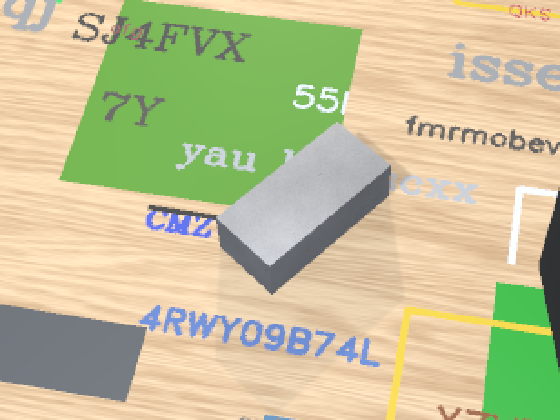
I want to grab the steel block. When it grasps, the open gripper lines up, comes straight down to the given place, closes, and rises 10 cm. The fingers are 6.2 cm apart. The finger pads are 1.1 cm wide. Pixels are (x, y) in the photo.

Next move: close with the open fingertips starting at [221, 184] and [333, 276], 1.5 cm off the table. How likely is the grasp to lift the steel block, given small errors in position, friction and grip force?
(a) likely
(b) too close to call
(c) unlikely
a
